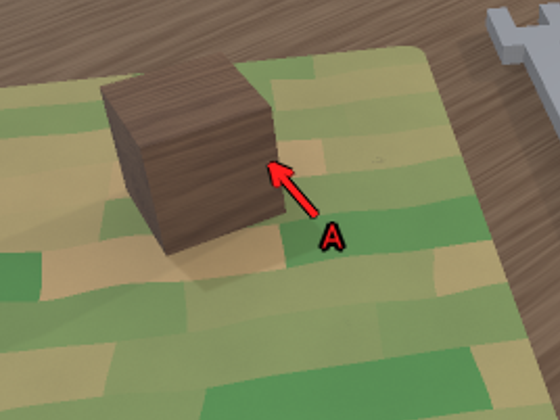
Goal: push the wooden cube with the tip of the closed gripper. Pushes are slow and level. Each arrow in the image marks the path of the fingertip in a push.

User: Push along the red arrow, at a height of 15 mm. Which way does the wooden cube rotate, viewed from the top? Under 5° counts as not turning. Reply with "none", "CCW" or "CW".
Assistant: CCW
